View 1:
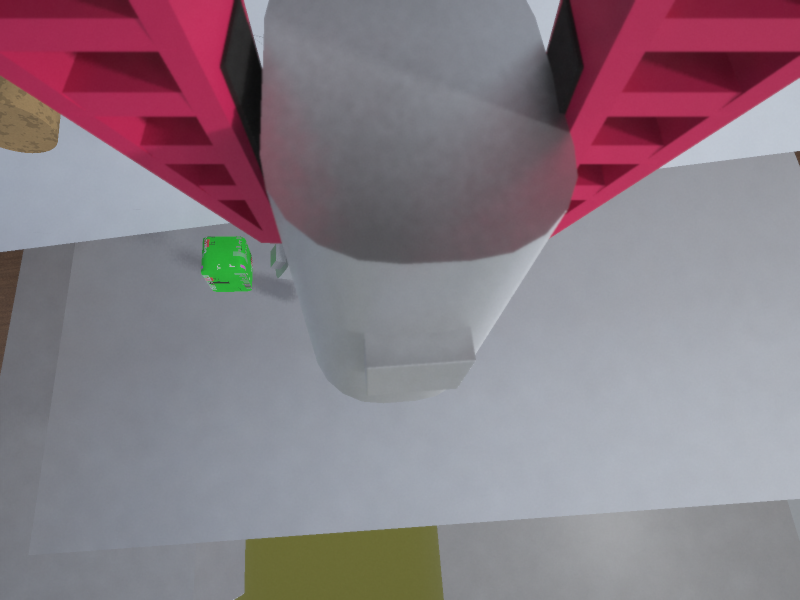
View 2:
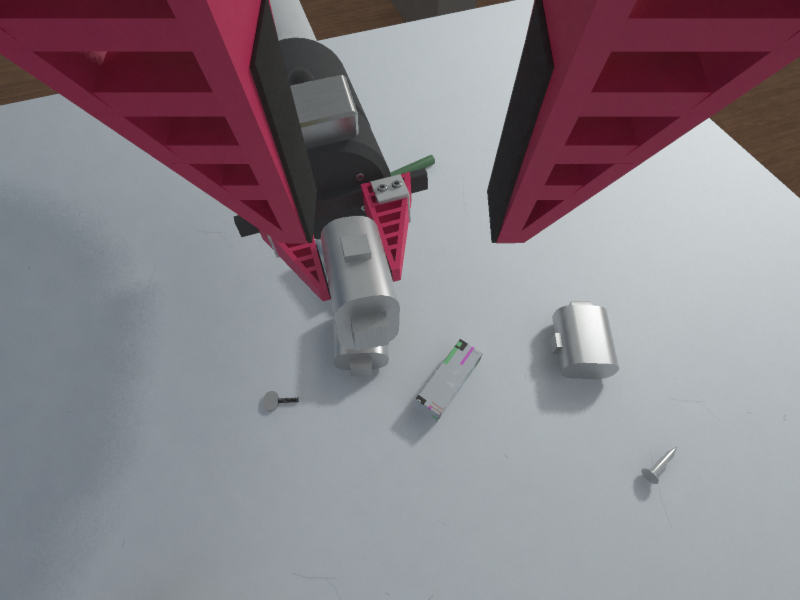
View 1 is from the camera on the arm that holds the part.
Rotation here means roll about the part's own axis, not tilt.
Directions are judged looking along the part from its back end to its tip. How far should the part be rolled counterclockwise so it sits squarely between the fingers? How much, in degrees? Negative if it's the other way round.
-5
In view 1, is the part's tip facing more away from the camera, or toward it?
Away
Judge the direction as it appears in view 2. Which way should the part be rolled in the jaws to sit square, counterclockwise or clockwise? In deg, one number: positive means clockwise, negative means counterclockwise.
-5
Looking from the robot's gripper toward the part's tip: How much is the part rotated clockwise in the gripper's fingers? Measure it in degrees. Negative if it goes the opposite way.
-5
